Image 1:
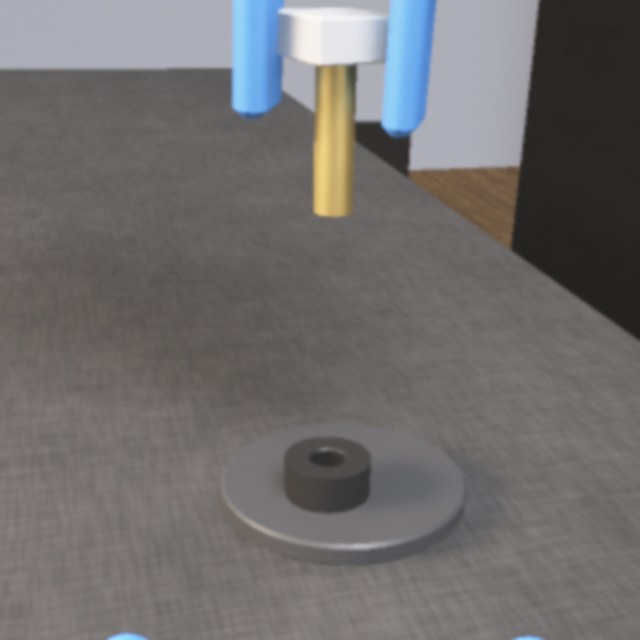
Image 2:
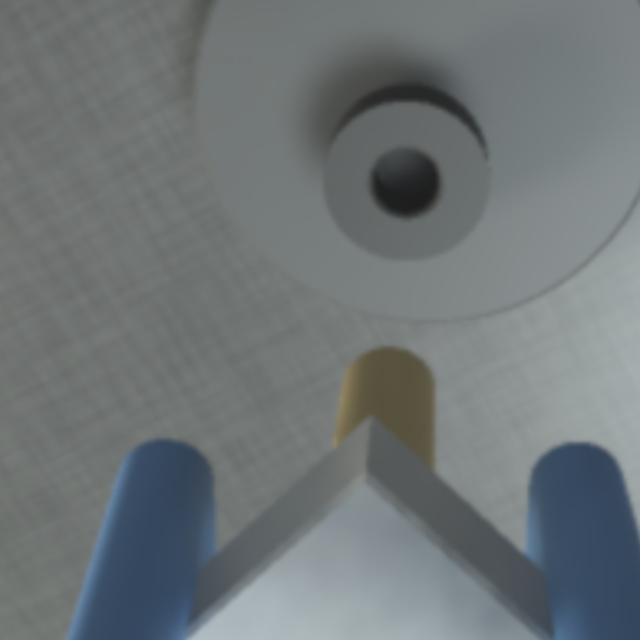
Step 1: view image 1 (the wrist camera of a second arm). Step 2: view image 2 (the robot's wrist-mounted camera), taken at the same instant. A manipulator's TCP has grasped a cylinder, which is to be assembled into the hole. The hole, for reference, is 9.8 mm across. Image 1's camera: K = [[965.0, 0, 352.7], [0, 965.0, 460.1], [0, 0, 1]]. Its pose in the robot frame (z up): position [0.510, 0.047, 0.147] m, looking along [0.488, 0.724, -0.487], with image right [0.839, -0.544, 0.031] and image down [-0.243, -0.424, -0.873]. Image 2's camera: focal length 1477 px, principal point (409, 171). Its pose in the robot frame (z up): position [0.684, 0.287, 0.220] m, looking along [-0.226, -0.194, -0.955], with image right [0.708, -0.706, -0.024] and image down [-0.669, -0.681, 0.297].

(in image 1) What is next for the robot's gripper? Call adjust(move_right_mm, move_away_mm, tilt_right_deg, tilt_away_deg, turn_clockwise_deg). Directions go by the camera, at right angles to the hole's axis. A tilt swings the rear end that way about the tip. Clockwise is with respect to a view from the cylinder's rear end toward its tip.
adjust(0.0, 0.0, 0, 0, 0)
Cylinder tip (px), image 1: (333, 211)
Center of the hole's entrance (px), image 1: (327, 456)
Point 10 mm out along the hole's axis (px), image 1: (328, 424)
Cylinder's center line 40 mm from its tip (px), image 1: (336, 31)
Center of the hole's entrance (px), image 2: (406, 182)
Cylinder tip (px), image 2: (389, 389)
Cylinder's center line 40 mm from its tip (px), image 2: (369, 626)
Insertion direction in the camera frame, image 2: [0.02, -0.30, 0.95]
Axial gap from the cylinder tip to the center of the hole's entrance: 68 mm
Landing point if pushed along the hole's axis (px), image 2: (406, 182)
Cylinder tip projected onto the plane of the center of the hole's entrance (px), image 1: (328, 456)
